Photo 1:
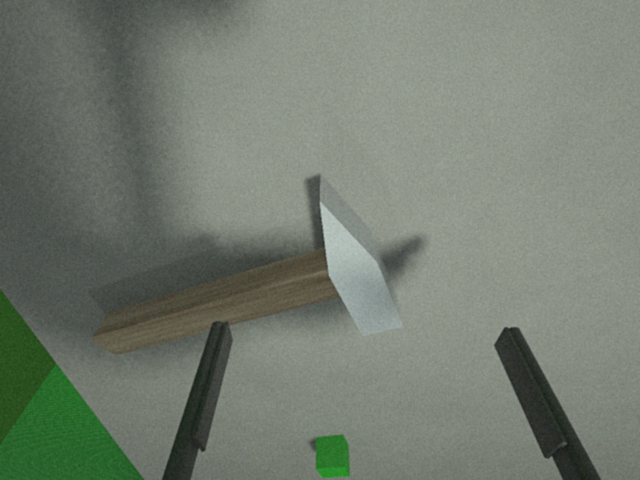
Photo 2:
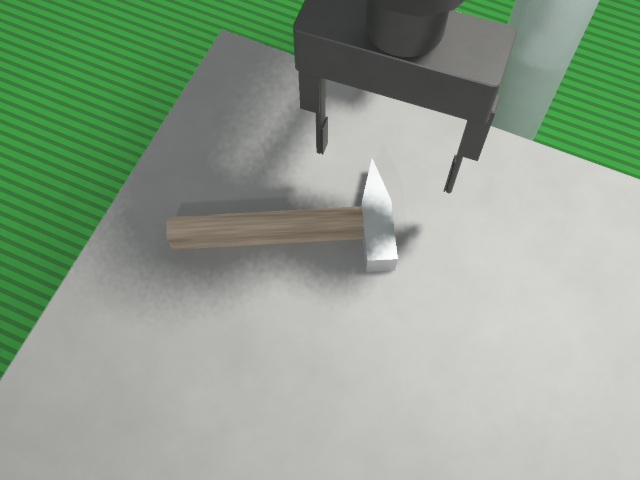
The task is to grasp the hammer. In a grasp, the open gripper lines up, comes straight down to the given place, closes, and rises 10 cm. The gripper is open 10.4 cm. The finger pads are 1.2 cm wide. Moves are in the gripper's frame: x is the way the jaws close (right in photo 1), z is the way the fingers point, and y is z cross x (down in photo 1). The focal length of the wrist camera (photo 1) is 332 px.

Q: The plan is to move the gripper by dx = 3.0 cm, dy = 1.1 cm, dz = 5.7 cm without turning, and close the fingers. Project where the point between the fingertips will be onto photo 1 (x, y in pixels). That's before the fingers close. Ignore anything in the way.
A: (409, 256)

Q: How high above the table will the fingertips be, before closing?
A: 1.3 cm

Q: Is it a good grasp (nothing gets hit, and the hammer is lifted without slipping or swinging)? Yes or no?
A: Yes

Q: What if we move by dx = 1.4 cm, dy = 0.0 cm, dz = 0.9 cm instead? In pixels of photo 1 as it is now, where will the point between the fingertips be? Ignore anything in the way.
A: (397, 315)

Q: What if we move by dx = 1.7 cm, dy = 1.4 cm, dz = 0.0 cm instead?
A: (402, 353)

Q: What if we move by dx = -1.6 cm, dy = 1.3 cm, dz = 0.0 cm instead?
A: (322, 350)

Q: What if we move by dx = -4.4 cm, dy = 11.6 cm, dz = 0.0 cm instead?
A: (274, 446)

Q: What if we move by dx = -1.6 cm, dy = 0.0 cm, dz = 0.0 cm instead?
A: (324, 331)

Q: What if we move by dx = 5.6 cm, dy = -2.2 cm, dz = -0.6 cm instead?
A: (541, 311)

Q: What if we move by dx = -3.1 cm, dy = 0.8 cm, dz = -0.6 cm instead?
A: (284, 357)

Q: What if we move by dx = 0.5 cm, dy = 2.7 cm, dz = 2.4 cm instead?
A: (364, 325)
